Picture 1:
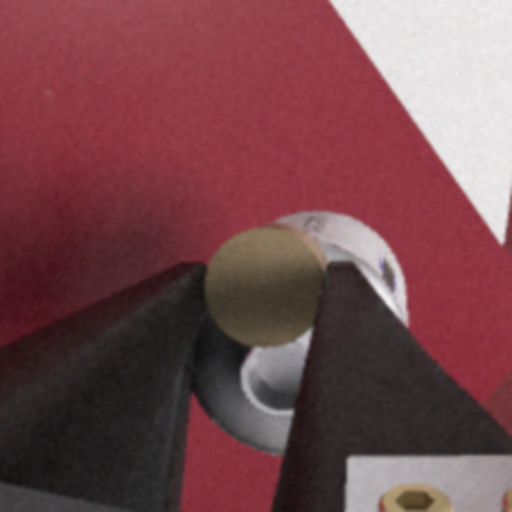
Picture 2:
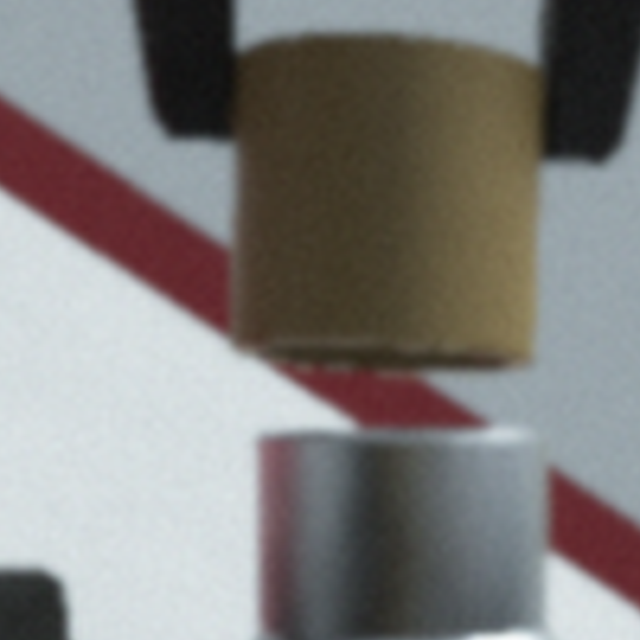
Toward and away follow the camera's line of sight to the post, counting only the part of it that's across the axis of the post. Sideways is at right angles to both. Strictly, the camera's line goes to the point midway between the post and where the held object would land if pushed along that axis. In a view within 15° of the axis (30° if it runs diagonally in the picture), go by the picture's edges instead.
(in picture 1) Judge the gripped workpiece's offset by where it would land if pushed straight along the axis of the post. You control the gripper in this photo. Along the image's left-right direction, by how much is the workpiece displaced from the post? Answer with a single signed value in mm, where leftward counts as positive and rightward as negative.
+13 mm

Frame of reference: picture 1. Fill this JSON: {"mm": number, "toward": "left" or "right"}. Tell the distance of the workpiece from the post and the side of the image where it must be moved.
{"mm": 13, "toward": "right"}

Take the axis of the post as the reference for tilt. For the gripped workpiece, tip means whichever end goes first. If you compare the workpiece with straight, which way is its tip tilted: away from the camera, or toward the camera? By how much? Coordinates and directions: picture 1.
Away from the camera, 5 degrees

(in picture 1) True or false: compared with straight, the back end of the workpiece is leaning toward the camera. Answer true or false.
true

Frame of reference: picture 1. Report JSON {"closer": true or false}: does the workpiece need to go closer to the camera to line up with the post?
{"closer": false}
